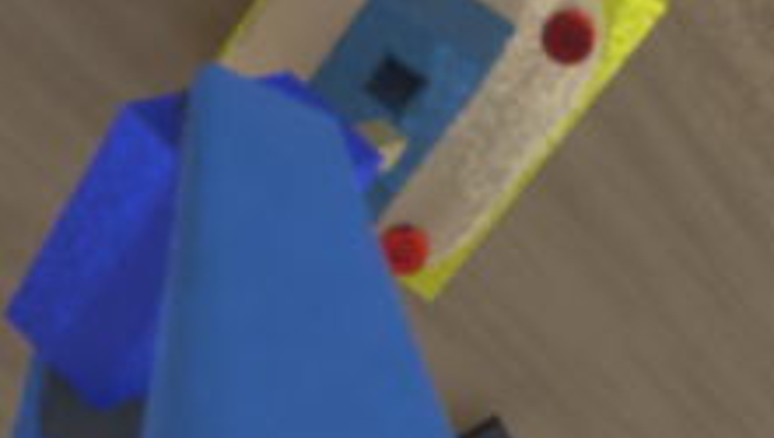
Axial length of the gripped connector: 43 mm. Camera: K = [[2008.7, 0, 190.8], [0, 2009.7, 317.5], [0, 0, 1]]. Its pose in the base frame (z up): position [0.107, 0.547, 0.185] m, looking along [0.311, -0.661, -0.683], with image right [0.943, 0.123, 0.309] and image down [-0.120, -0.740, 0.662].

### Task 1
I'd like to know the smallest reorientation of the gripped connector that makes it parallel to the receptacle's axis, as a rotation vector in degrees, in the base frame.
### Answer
[5, 18, -3]
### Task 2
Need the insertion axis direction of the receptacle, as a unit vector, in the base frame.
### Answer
[0.59, -0.29, -0.75]
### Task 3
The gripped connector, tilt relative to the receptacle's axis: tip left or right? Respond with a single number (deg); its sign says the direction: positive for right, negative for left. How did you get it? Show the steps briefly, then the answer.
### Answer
Tip at (357, 187)
30 mm back along its center line: (192, 236)
If it were straight, that would be at (285, 285)
The difference has a component of 97.9 px left
At about 10.6 px/mm, that's 97.9 / 10.6 = 9.2 mm
Its back end leans asin(9.2 / 30) = 18° that way, so its tip points right
=> +18
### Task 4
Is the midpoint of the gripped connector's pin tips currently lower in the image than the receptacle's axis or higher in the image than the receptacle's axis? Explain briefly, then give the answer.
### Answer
Tip at (357, 187), receptacle at (358, 131)
Gap along the axis ≈ 3.5 mm
Pushed straight in, it lands at (364, 177)
Its miss has a component of 45.9 px down in the image
Scale that way ≈ 9.14 px/mm
Offset = 45.9 / 9.14 = 5.0 mm
=> lower
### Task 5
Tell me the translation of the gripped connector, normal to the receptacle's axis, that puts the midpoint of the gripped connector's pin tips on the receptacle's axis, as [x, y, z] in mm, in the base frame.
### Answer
[-0.7, 4.5, -2.2]
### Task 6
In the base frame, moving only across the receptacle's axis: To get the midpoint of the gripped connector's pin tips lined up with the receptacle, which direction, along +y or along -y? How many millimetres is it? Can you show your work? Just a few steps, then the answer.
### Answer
Move right ≈ -0.8 mm, along [0.80, 0.22, 0.55]
Move down in the image ≈ -5.0 mm, along [0.00, -0.93, 0.36]
y: -0.8 × 0.22 + -5.0 × -0.93 = 4.5 mm
=> 4.5 mm +y
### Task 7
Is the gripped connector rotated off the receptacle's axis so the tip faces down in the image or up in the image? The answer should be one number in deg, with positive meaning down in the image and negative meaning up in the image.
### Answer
+6
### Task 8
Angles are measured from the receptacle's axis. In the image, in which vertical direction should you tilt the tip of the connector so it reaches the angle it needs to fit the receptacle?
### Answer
Up
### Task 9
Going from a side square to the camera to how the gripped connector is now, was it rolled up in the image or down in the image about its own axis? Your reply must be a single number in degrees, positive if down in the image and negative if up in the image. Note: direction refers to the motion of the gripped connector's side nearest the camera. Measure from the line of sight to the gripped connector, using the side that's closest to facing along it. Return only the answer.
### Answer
-35
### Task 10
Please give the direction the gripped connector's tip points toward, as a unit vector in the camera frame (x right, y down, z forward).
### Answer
[0.57, -0.20, 0.80]
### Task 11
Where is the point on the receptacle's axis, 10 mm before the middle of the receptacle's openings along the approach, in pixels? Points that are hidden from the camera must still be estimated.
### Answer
(336, 158)
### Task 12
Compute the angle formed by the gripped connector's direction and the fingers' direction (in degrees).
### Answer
41
